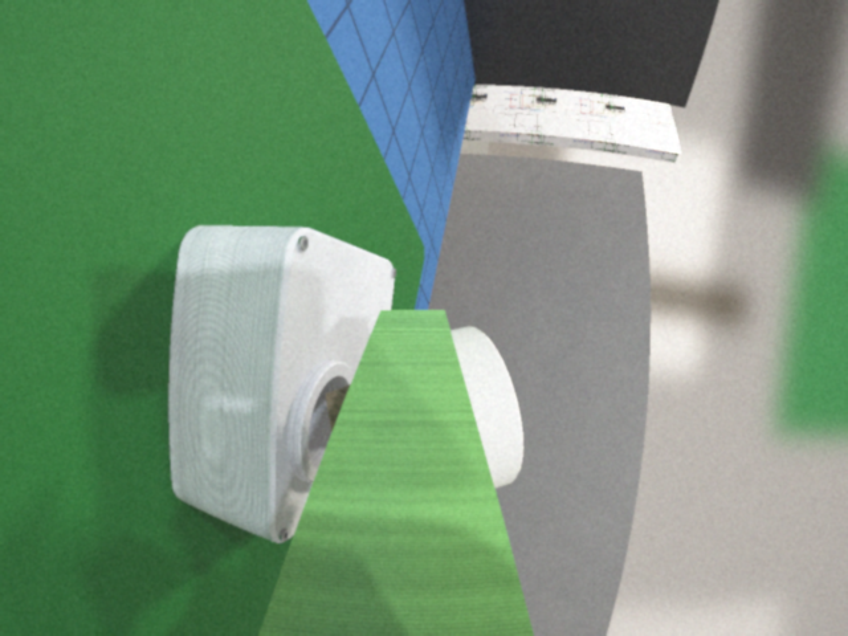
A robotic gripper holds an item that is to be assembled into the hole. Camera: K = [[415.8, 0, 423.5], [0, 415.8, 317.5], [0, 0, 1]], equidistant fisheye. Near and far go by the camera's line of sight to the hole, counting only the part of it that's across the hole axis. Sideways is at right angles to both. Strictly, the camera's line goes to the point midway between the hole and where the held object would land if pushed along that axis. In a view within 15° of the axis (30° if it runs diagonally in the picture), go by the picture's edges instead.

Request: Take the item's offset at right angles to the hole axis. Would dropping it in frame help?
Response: No
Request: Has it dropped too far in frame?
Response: Yes
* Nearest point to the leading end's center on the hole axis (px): (370, 432)
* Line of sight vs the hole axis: 66°
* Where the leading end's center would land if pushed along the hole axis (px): (292, 429)
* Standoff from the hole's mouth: 14.4 mm
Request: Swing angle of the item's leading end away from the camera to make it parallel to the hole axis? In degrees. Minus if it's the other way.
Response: +20
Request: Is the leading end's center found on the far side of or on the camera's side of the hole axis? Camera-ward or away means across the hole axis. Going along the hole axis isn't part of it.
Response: Camera's side
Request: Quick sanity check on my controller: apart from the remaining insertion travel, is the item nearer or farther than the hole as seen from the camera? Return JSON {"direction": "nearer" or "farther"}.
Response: {"direction": "nearer"}
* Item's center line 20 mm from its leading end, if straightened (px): (406, 456)
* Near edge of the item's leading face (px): (332, 433)
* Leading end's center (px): (336, 441)
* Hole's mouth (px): (332, 424)
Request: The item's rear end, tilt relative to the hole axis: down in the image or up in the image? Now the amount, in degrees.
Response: 25° up
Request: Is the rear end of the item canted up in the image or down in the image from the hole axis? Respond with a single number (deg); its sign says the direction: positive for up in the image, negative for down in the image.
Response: +25
